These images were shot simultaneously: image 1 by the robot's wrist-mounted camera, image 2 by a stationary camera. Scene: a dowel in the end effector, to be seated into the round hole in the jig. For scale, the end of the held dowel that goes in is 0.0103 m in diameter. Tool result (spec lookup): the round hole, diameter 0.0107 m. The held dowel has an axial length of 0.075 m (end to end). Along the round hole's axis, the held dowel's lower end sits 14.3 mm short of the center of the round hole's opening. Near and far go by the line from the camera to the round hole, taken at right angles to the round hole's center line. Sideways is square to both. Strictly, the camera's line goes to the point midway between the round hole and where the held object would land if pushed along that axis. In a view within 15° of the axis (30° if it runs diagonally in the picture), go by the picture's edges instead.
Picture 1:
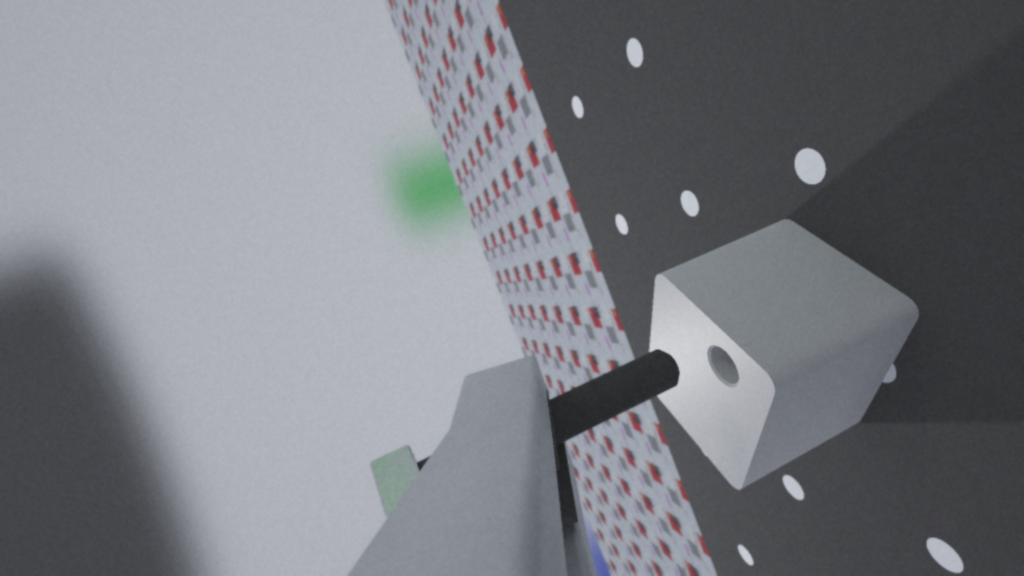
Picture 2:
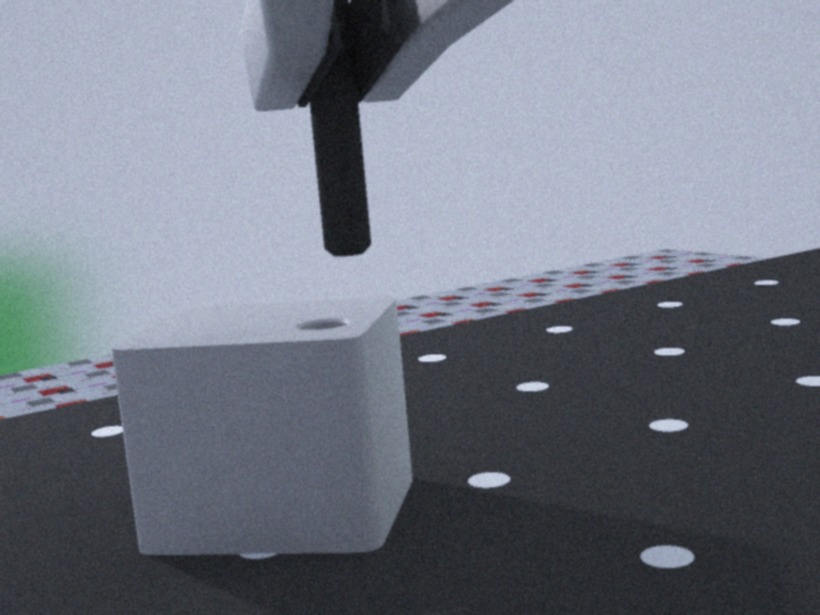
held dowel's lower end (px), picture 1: x=671, y=364
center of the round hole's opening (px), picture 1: x=722, y=366
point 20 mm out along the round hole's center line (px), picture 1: x=658, y=398
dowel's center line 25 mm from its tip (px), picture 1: x=584, y=406
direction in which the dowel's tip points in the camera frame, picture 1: [0.90, -0.37, 0.23]
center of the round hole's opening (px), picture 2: x=323, y=324
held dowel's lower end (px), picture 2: x=348, y=254
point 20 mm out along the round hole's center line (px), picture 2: x=313, y=232
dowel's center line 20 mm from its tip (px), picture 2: x=339, y=160
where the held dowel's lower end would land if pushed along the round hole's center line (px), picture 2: x=354, y=319
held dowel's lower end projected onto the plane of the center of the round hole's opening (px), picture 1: x=717, y=342
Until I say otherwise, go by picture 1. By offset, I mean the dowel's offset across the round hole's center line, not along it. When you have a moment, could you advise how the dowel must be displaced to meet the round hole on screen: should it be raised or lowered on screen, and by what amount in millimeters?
Lowered, 5.8 mm
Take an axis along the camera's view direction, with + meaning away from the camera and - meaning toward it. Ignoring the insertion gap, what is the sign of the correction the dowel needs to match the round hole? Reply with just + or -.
+
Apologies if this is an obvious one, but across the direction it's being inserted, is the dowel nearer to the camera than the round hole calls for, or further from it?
nearer
